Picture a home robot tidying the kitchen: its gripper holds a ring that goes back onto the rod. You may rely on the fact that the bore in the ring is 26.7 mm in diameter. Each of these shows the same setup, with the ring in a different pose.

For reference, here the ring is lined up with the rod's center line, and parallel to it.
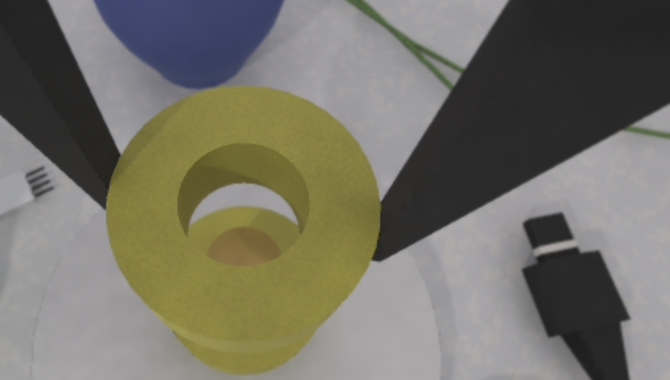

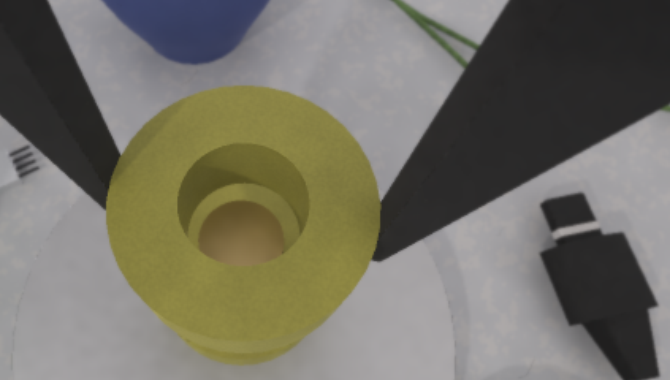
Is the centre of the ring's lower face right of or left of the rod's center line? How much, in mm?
0.7 mm right
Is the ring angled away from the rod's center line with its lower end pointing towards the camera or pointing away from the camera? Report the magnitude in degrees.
0°
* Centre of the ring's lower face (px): [243, 234]
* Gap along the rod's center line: 10.7 mm
